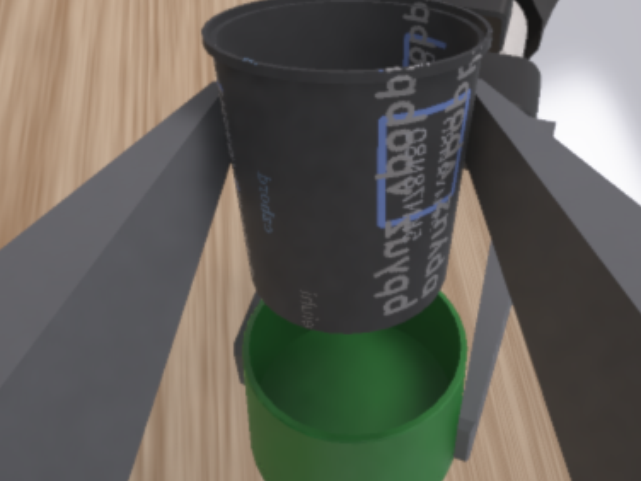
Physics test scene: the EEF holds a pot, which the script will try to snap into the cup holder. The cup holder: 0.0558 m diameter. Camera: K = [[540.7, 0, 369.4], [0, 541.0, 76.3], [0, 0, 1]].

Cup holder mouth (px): [355, 332]
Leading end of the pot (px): [349, 255]
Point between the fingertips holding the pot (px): [348, 111]
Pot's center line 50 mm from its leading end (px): [348, 72]
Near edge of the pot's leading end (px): [348, 333]
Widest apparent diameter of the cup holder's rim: 212 px
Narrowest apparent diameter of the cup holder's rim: 173 px
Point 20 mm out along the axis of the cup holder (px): [355, 272]
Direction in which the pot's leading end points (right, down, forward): [-0.01, 0.93, 0.36]
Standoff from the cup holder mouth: 23 mm
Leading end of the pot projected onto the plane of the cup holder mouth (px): [349, 325]

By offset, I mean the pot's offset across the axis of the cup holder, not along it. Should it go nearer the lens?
Yes

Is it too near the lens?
No
